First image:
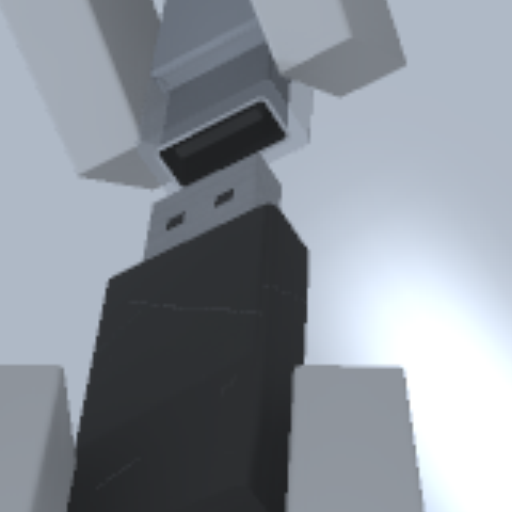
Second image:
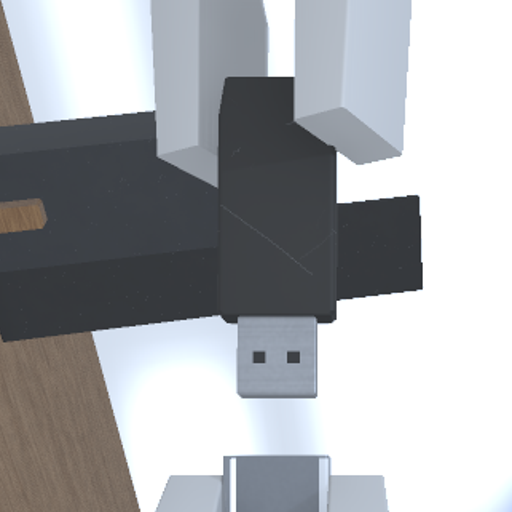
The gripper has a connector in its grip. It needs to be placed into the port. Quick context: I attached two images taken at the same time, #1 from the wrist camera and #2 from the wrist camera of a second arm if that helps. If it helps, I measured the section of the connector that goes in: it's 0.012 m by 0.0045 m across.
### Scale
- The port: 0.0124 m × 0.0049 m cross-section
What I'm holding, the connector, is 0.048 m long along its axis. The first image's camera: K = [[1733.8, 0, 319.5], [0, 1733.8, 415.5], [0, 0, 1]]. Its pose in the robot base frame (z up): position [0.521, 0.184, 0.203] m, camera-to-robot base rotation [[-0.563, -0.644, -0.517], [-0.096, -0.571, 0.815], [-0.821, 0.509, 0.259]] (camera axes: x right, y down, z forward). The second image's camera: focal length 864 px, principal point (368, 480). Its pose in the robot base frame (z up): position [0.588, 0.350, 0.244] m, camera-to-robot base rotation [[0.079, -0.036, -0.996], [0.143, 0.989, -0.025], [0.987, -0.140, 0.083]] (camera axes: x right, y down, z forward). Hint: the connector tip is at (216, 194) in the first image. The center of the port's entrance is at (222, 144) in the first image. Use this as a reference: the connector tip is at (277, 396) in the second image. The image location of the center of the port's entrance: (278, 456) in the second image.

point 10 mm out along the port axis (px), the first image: (215, 199)
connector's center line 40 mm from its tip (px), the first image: (182, 473)
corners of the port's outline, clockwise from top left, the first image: (156, 152), (263, 98), (288, 137), (183, 188)
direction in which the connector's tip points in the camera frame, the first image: [0.02, -0.64, 0.77]
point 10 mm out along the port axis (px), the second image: (278, 391)
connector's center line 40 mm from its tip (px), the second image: (278, 140)
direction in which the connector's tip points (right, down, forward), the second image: [0.00, 1.00, -0.04]
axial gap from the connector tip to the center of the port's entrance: 9 mm
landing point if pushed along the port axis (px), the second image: (277, 456)
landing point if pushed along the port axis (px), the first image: (223, 144)
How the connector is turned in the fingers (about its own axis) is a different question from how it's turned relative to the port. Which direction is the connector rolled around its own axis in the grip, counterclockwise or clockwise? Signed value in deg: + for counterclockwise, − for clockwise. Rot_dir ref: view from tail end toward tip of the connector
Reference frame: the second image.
+29
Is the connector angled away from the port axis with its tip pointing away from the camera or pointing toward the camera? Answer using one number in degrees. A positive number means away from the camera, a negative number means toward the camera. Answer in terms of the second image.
0
